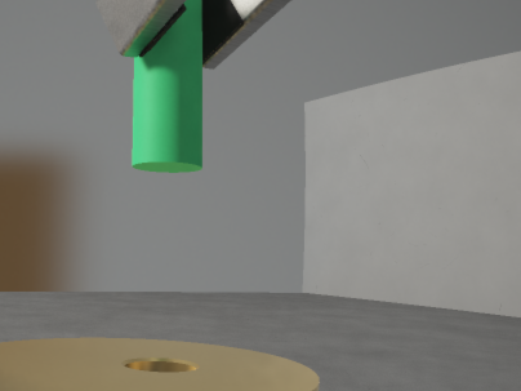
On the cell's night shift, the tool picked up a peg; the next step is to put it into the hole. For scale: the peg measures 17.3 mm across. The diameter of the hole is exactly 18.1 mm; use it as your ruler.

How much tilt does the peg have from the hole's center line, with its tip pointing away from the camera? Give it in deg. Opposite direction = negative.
0.0
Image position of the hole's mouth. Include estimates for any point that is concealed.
[160, 364]
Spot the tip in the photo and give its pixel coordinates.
[167, 167]
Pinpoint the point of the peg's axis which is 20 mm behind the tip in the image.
[168, 90]
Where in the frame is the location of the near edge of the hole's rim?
[160, 371]
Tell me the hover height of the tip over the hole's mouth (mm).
49
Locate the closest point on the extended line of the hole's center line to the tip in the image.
[166, 167]
